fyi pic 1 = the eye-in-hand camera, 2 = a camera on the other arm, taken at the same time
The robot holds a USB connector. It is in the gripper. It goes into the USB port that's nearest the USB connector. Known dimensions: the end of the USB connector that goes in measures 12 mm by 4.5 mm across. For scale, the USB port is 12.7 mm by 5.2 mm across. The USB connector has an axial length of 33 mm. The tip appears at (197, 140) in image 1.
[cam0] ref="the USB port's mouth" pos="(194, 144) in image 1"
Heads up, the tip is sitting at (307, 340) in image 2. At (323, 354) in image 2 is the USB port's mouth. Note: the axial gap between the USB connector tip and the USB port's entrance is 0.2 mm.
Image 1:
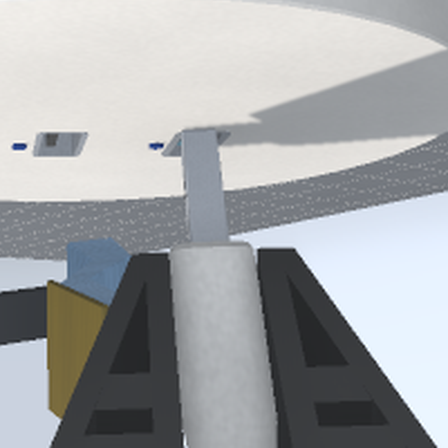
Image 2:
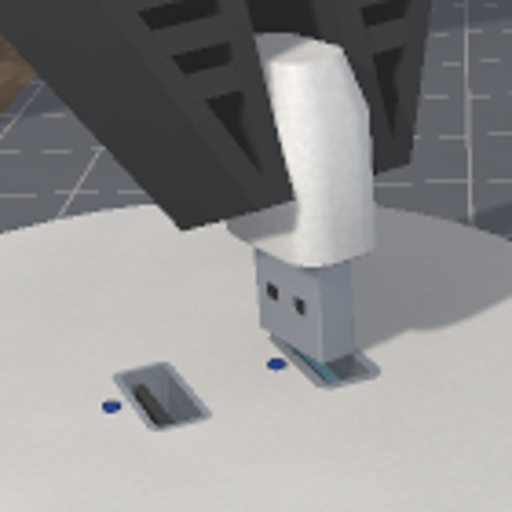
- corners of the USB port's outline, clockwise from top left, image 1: (184, 132), (223, 132), (203, 154), (168, 154)
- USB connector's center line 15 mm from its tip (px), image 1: (212, 283)
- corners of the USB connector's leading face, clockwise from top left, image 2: (259, 328), (292, 316), (357, 353), (322, 366)
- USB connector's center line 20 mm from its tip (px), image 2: (293, 168)
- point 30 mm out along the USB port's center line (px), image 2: (305, 87)
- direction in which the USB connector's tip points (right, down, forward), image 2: [0.12, 0.93, 0.34]
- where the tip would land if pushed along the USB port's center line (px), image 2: (307, 342)
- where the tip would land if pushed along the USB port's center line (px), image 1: (197, 138)

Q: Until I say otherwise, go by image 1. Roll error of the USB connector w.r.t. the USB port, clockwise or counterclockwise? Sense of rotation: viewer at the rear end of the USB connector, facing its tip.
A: counterclockwise

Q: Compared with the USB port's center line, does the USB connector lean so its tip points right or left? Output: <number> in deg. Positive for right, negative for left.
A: 0

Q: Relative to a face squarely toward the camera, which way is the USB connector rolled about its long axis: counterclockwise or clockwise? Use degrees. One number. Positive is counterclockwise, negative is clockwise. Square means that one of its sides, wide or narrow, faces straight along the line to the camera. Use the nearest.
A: -3

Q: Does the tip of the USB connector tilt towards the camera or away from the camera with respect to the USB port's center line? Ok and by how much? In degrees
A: 1° away

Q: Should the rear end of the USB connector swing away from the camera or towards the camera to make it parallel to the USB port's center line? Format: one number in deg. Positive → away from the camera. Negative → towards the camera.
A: 1

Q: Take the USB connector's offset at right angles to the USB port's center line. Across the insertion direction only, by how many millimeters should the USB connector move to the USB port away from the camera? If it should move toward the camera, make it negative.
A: +3.4 mm

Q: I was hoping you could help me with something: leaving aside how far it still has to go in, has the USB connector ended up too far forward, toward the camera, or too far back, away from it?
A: forward
